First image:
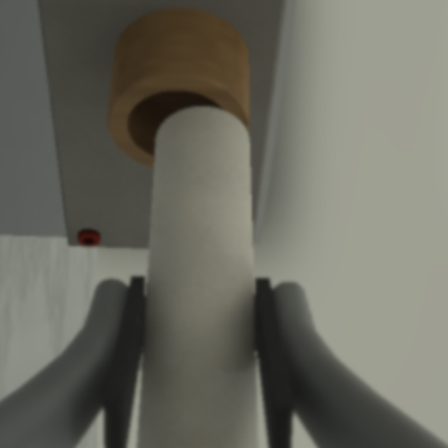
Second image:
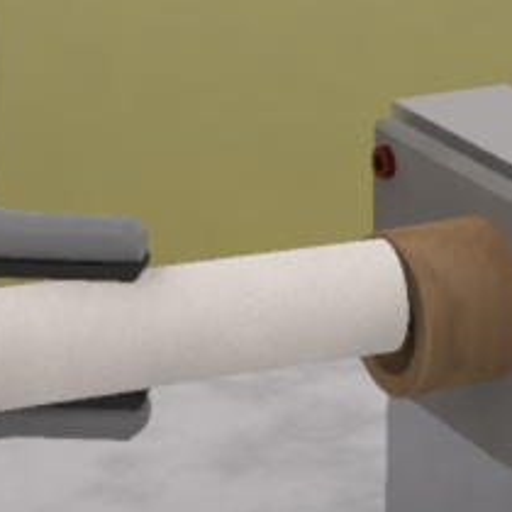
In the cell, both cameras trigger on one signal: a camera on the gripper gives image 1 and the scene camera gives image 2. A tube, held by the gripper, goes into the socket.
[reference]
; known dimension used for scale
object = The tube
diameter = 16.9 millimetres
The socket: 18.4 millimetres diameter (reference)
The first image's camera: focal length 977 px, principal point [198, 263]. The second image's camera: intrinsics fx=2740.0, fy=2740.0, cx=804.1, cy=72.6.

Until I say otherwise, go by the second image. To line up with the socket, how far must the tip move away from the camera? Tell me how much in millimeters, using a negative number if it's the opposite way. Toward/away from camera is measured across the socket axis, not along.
+4.1
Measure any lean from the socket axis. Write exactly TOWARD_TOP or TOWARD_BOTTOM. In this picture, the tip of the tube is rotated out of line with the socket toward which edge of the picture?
TOWARD_BOTTOM
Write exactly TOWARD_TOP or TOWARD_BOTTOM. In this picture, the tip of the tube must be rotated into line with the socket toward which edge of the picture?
TOWARD_TOP
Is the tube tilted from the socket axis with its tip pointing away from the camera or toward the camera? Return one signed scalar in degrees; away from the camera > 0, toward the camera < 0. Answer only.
-6
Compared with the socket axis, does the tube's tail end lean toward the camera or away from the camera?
Away
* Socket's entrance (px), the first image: [178, 127]
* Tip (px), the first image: [202, 143]
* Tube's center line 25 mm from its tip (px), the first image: [201, 245]
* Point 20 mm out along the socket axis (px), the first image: [175, 215]
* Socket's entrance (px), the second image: [386, 316]
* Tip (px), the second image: [386, 295]
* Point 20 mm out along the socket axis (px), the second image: [264, 339]
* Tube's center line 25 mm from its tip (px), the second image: [224, 317]
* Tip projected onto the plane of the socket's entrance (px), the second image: [394, 293]
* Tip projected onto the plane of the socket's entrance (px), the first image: [202, 137]
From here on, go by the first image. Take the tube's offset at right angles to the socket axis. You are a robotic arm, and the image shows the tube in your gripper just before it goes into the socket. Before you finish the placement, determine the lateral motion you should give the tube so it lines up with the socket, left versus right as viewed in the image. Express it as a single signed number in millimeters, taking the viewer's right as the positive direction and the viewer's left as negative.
-4.4 mm
